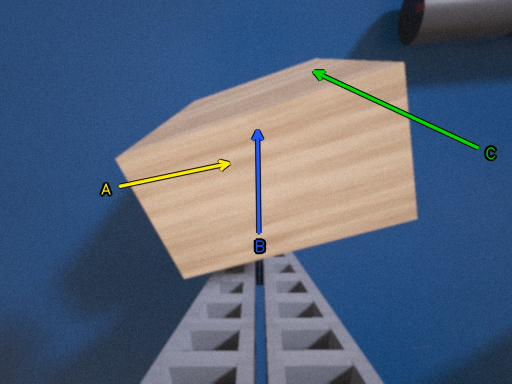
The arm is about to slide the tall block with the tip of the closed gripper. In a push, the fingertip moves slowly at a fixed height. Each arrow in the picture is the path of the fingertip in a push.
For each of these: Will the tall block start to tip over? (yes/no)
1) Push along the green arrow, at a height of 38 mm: no
